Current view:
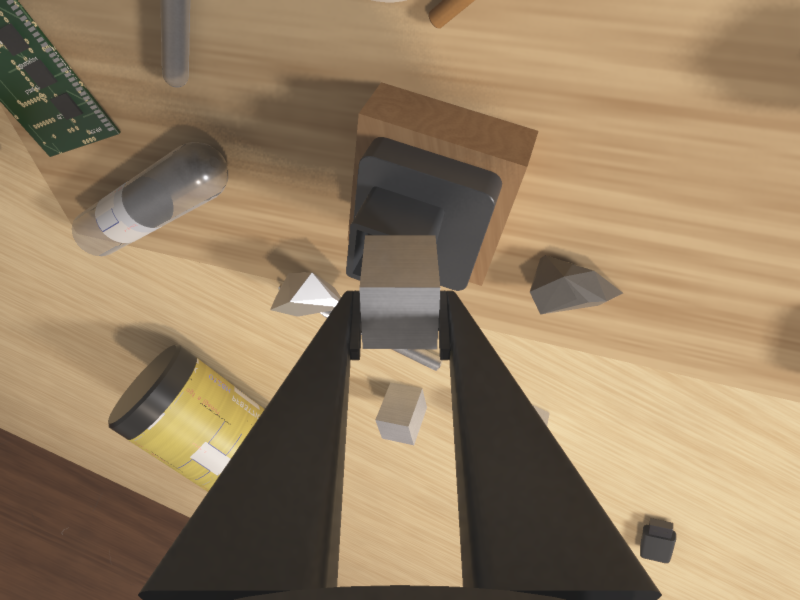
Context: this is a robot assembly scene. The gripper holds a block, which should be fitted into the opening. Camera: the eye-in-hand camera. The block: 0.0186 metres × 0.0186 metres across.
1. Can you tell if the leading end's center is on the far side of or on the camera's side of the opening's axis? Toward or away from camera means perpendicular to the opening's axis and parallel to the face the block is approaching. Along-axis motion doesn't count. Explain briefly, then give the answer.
Leading end at (400, 265), opening at (384, 262)
Gap along the axis ≈ 8.8 mm
Pushed straight in, it lands at (410, 244)
Its miss has a component of 27.9 px towards the camera
Scale that way ≈ 2.34 px/mm
Offset = 27.9 / 2.34 = 11.9 mm
Answer: camera's side
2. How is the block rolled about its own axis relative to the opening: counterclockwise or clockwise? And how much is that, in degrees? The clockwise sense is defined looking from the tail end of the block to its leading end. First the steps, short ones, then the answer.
Across its leading end, its midline runs from (366, 265) to (434, 265)
Matched to the opening, that would run from (366, 260) to (433, 270)
So it's rolled about 10° counterclockwise
Answer: counterclockwise, 10 deg
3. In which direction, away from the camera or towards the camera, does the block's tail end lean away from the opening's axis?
towards
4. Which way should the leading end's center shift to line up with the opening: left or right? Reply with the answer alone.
left
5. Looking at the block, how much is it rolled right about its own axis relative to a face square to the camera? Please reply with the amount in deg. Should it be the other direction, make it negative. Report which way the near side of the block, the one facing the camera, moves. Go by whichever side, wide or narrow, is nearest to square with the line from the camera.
0
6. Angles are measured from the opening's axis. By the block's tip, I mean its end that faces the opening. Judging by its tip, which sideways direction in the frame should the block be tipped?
Right
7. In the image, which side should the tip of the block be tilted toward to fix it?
Right
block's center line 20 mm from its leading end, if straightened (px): (375, 318)
